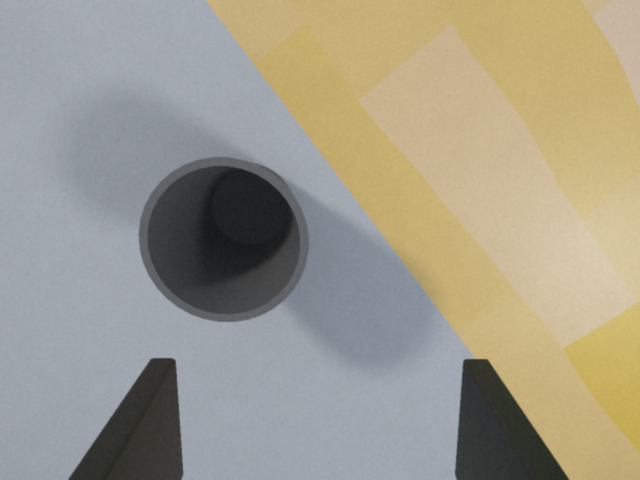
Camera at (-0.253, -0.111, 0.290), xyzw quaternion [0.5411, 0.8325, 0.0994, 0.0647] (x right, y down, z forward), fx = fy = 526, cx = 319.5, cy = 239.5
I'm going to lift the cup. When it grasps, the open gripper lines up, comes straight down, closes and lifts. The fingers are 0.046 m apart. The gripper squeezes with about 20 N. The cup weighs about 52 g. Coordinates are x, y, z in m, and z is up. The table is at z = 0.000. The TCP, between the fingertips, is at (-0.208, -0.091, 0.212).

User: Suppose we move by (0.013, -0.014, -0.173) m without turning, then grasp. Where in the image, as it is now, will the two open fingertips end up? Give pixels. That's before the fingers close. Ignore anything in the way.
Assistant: (236, 228) and (330, 228)

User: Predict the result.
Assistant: It's held firmly, and lifts cleanly.

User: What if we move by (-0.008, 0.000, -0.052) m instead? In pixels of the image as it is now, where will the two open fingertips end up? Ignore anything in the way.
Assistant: (243, 279) and (420, 279)

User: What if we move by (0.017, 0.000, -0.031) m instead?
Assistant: (190, 400) and (389, 401)
